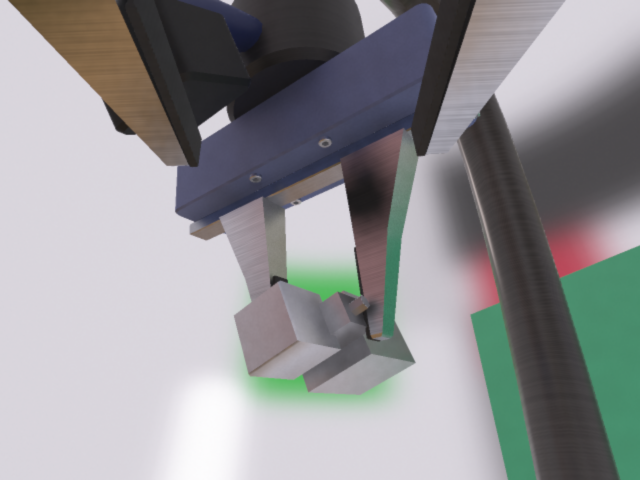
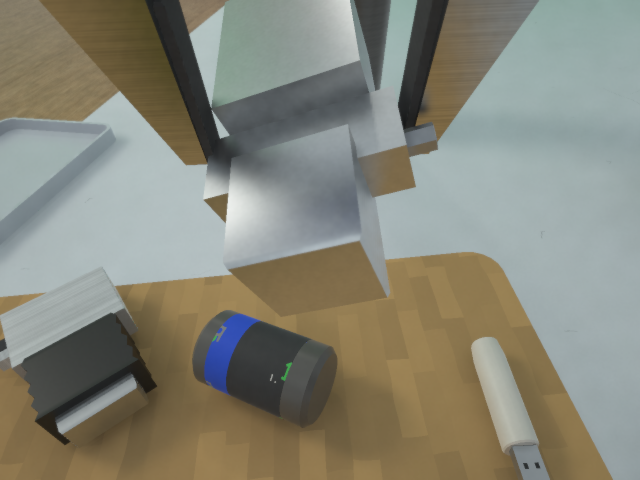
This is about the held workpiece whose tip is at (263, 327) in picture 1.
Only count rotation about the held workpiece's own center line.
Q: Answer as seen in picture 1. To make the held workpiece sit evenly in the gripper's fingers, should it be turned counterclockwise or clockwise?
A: clockwise
